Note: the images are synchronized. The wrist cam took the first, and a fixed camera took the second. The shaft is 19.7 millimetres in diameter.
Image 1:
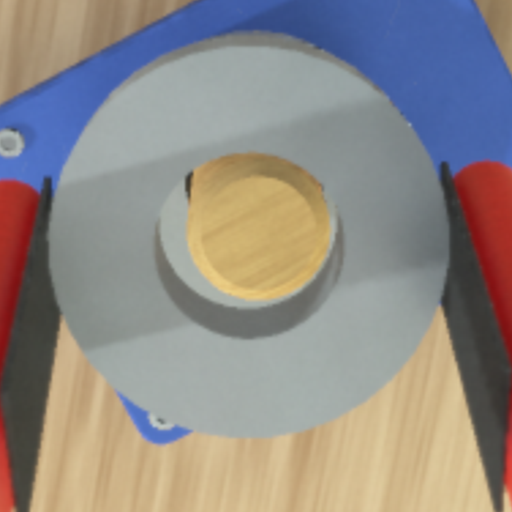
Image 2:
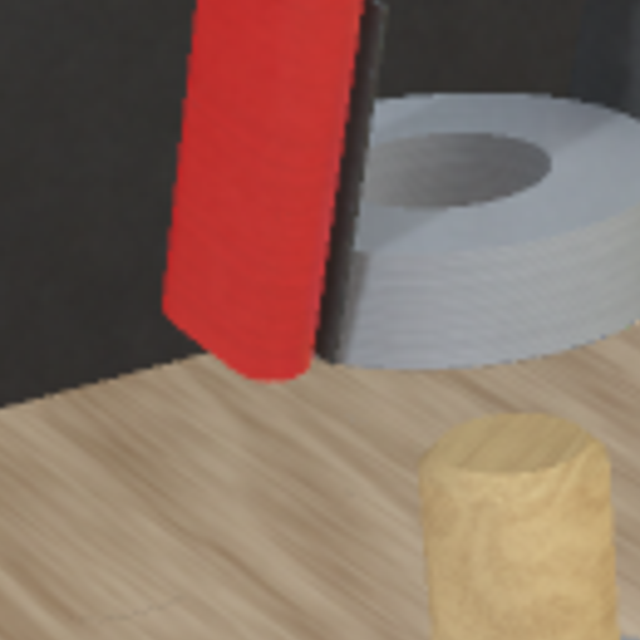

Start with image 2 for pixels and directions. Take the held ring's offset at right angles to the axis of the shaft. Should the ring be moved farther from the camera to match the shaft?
No

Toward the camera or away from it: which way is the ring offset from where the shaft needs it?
Away

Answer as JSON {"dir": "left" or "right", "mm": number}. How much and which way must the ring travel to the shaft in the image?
{"dir": "right", "mm": 5}

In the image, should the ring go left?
No

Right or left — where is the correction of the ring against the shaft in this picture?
Right
